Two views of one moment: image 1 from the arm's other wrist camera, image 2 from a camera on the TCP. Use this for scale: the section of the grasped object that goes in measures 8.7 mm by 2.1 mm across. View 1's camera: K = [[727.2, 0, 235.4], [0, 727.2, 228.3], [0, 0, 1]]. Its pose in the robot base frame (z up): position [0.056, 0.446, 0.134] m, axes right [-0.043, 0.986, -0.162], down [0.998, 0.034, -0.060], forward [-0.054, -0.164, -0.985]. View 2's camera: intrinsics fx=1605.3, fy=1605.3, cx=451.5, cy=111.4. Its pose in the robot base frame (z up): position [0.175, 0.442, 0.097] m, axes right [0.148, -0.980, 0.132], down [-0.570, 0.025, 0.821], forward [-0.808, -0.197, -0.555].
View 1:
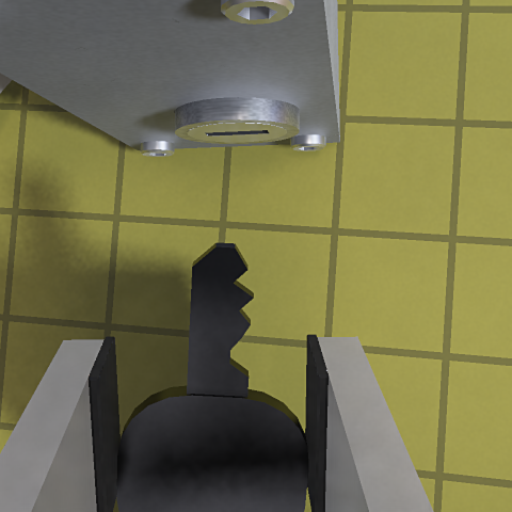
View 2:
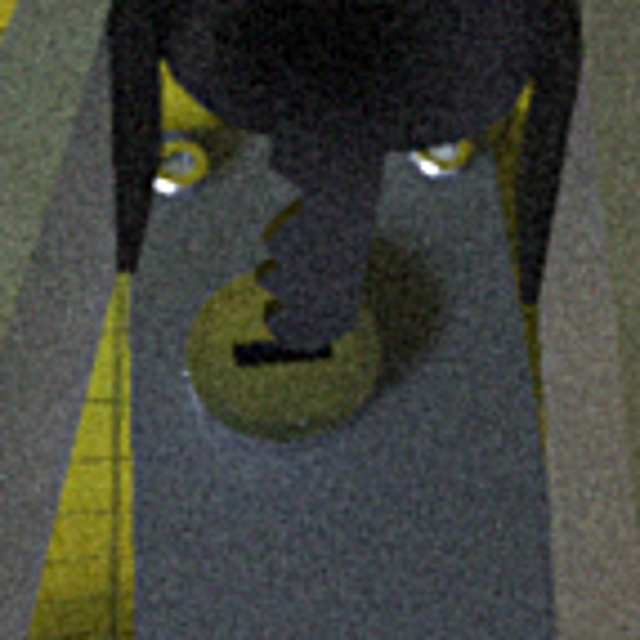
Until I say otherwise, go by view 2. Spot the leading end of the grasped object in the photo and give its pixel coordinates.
(298, 342)

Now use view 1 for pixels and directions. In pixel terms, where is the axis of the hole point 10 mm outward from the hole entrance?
(237, 200)

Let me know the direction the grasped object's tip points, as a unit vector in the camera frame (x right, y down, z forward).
[0.06, -0.96, -0.26]

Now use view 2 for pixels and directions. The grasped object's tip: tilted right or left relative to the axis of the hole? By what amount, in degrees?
left, 5°

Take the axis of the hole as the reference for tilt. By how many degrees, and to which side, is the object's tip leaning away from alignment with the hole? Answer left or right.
5 degrees, left

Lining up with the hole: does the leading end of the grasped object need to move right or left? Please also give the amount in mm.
left, 1.3 mm

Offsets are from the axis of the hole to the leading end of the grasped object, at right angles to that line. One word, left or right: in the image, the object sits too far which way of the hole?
right

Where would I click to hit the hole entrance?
(283, 351)

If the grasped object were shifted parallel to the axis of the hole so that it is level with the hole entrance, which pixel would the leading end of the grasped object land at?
(295, 424)

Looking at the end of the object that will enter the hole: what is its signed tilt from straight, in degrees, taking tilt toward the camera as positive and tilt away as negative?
19°

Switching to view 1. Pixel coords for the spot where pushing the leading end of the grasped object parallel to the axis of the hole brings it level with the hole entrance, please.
(224, 122)

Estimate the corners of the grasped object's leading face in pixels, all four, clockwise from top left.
(216, 242), (235, 243), (235, 247), (215, 246)

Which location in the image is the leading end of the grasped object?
(225, 245)

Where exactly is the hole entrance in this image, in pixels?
(237, 132)

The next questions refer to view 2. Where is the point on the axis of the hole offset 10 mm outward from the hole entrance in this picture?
(284, 301)

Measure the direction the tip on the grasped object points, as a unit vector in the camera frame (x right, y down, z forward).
[-0.17, 0.80, 0.58]

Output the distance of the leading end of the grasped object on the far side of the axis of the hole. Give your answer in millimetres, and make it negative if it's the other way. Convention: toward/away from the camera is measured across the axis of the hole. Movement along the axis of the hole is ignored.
-7.4

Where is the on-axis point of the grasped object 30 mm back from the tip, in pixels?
(343, 47)

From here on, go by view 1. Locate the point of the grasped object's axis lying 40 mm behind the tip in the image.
(211, 499)

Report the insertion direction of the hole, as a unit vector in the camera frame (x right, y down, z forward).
[-0.01, -1.00, 0.06]

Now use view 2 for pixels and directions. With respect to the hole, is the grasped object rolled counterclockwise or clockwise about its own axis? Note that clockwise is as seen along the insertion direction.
clockwise

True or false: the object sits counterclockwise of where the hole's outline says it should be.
False.

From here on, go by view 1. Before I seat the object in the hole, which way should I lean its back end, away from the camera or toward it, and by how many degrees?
Toward the camera, by 19 degrees.

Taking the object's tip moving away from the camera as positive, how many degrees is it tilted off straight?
-19°
